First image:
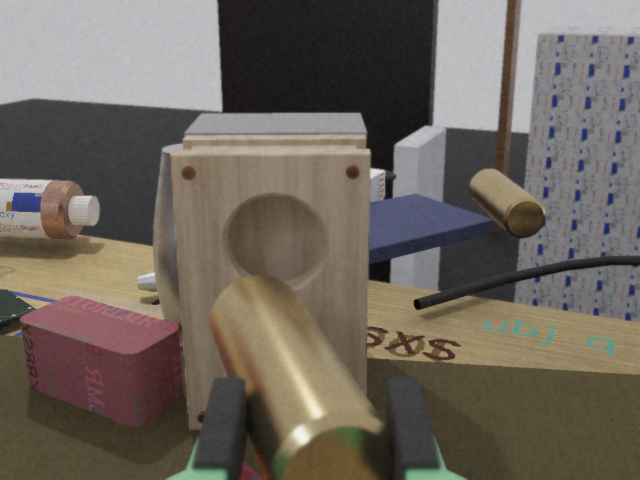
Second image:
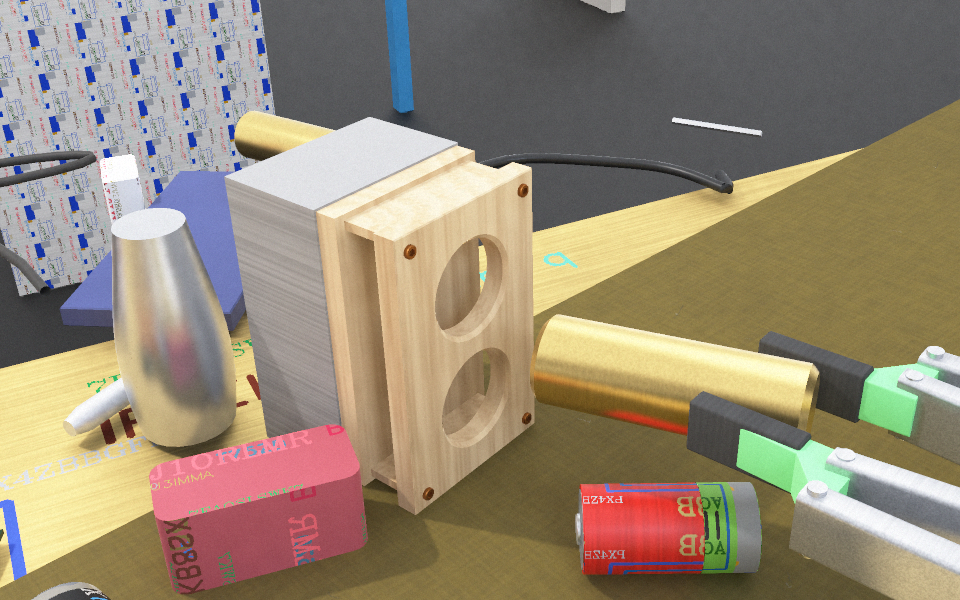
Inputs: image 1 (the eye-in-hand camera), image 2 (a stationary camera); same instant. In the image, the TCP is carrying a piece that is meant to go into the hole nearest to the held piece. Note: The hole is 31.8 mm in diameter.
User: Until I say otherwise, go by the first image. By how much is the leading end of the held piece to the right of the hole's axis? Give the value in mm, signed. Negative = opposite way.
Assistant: -2.4

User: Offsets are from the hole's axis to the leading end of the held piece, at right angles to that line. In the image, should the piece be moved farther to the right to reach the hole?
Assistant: Yes

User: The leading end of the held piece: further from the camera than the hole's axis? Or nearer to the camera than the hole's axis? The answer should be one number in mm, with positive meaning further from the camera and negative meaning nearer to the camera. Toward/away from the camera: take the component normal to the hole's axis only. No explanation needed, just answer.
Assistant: 11.2

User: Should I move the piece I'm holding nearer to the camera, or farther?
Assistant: I should move it nearer.

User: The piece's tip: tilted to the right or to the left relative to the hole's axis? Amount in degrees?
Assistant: 16° left

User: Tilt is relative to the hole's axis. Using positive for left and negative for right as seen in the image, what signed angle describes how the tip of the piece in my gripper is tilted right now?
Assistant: 16°
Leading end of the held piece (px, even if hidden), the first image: (254, 315)
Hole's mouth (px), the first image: (275, 245)
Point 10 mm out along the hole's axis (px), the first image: (273, 255)
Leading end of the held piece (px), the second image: (543, 357)
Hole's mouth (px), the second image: (473, 288)
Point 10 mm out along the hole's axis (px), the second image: (498, 298)
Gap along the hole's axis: 30.3 mm
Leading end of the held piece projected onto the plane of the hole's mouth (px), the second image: (465, 324)
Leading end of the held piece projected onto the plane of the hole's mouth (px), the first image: (262, 275)

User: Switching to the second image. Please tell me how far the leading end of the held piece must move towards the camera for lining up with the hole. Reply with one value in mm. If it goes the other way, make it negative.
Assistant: 3.1
